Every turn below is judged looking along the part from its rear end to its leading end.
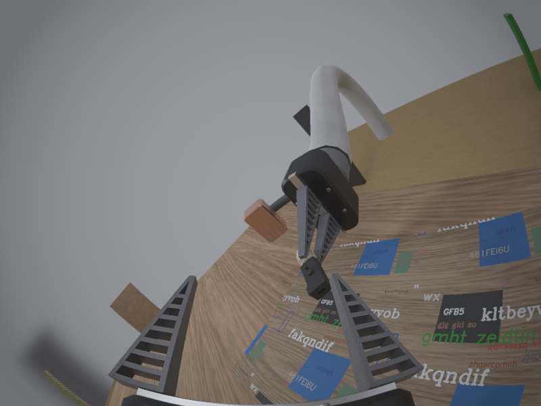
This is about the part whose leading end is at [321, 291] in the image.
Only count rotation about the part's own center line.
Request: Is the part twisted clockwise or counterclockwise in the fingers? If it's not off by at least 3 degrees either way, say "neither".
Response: clockwise
